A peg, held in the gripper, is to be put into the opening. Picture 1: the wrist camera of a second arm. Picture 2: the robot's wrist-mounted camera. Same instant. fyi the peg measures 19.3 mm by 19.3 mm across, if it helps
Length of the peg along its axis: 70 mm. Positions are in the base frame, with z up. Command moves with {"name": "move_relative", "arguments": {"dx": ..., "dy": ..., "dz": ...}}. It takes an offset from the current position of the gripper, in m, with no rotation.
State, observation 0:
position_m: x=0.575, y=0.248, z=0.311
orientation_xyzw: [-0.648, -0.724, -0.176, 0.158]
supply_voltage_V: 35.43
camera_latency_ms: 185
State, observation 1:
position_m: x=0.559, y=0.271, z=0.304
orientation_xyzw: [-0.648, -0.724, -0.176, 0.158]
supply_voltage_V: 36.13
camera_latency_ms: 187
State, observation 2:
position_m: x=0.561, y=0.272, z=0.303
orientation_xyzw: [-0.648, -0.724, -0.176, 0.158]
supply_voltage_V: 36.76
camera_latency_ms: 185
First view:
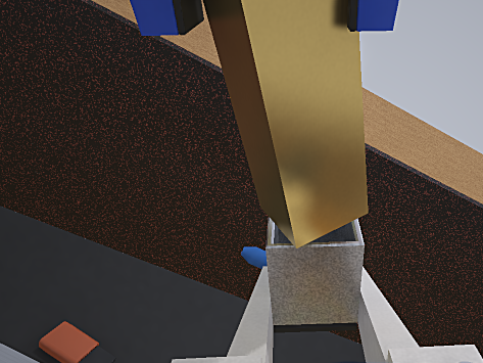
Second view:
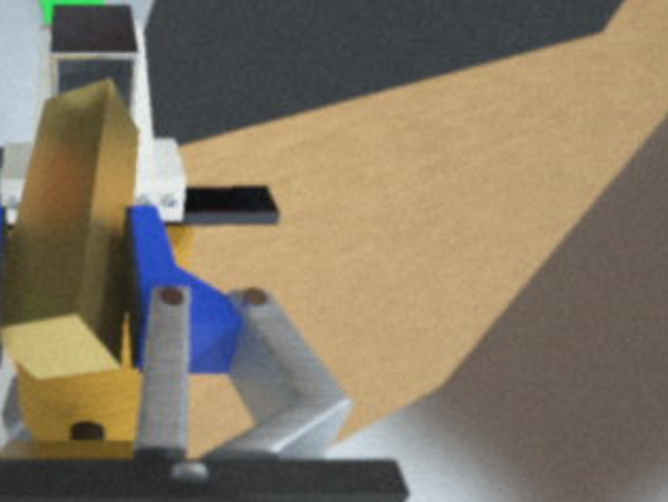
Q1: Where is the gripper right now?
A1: x=0.561, y=0.272, z=0.303
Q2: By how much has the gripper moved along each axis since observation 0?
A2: x=-0.014, y=0.024, z=-0.008
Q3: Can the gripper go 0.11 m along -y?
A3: {"name": "move_relative", "arguments": {"dx": 0.000, "dy": -0.110, "dz": 0.000}}
